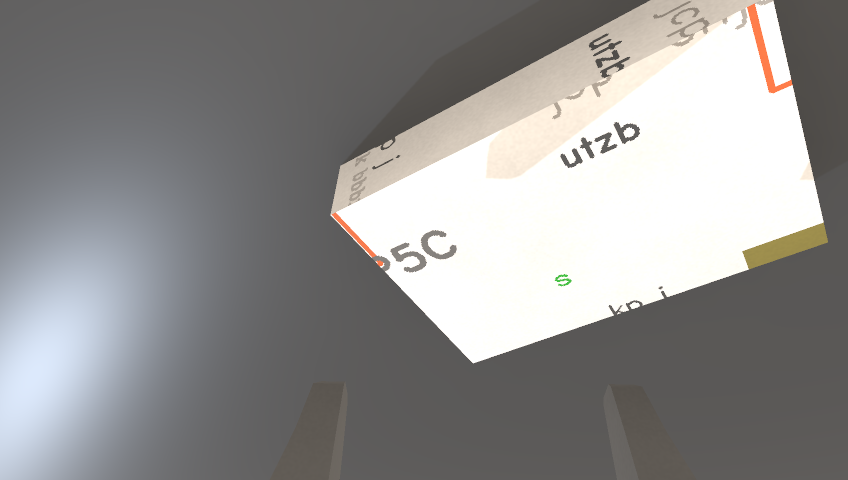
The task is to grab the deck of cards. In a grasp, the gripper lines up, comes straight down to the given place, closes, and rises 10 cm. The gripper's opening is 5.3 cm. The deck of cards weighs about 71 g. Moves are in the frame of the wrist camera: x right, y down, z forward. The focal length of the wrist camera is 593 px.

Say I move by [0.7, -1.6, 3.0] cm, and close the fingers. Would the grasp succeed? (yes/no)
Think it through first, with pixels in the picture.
Open fingertips: [389, 297] and [597, 299]
Their height above the table: 0.9 cm
Way in: a finger hits the deck of cards at [609, 316].
Answer: no

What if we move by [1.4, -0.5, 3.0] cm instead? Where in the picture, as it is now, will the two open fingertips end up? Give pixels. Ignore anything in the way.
[414, 340] and [623, 342]

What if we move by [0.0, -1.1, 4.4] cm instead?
[367, 308] and [557, 310]

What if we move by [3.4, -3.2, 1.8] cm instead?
[498, 234] and [725, 236]
